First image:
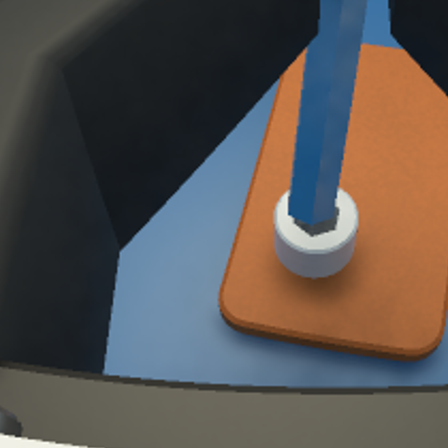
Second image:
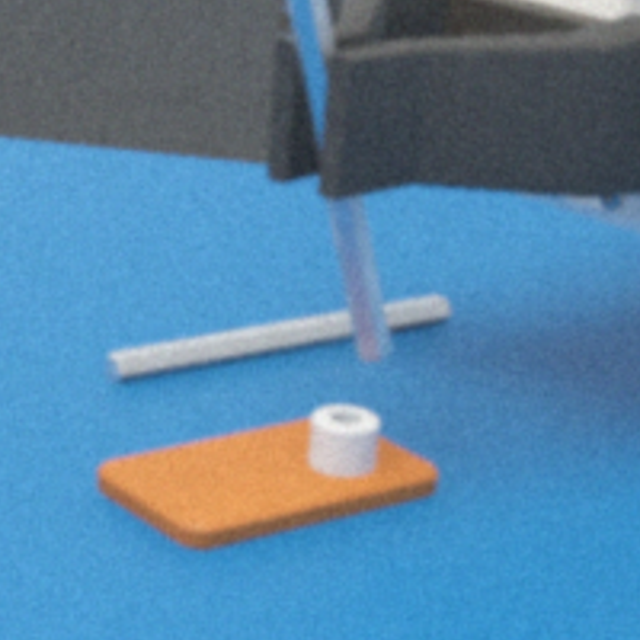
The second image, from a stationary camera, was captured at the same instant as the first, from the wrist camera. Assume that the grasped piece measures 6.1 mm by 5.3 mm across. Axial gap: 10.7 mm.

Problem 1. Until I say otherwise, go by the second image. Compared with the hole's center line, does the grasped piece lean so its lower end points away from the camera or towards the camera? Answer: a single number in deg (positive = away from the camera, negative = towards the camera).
+11
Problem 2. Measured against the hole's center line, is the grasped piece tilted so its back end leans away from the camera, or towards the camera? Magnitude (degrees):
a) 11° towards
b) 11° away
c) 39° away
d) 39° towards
a
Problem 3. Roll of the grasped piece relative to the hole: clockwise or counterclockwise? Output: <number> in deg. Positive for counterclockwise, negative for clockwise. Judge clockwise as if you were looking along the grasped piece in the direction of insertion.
+11
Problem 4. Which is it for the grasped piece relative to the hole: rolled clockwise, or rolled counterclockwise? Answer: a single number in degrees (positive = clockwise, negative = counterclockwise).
-11
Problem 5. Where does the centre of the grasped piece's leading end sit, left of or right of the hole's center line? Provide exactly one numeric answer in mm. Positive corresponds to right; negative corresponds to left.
+3.8
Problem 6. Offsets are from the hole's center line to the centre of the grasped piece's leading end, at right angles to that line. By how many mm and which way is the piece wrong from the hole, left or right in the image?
3.8 mm right
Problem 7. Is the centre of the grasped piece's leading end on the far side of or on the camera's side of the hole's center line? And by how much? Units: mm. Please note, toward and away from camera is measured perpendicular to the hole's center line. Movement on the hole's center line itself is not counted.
far side, 3.1 mm
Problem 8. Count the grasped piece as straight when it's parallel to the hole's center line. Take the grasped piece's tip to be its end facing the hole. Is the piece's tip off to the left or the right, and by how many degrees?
The right, 14°
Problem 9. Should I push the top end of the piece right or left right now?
Right
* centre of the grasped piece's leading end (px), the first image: (310, 209)
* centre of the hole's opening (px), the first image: (316, 215)
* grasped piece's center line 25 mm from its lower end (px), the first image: (334, 36)
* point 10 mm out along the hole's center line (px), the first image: (319, 178)
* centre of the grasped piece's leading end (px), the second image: (374, 354)
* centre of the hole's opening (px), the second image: (346, 417)
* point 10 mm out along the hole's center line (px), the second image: (351, 362)
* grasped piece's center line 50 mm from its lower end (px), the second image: (322, 84)
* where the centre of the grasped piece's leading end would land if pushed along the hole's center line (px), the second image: (369, 413)
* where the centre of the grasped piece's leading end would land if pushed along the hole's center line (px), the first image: (308, 247)
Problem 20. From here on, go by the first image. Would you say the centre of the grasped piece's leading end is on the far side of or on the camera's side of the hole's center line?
camera's side
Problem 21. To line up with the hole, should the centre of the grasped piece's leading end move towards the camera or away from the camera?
away
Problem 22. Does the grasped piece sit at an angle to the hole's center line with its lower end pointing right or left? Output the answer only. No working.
left
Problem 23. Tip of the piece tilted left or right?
Left
